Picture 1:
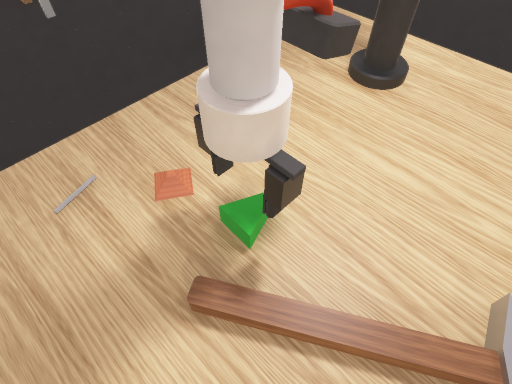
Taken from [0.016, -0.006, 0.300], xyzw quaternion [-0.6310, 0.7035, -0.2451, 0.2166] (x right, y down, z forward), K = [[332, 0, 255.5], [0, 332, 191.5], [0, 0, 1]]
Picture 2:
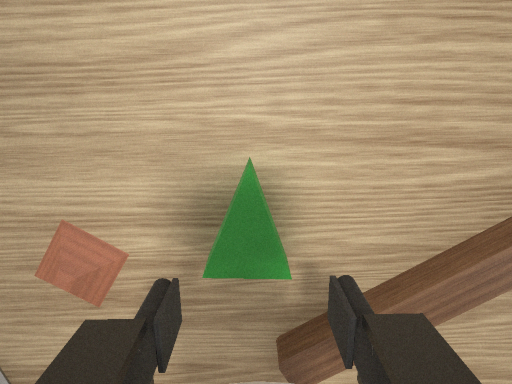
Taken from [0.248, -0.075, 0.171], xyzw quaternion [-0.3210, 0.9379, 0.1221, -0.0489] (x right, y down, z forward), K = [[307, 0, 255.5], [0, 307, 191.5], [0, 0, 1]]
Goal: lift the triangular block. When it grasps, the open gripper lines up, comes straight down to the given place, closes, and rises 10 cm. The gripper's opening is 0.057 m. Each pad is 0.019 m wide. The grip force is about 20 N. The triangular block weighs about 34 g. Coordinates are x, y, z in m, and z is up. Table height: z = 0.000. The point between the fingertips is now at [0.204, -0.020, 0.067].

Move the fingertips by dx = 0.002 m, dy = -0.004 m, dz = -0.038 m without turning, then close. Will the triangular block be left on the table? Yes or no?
Yes

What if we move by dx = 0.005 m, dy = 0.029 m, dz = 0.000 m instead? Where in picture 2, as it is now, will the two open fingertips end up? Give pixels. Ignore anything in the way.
[129, 342] and [271, 340]

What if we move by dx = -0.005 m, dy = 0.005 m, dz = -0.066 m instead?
[207, 244] and [302, 242]
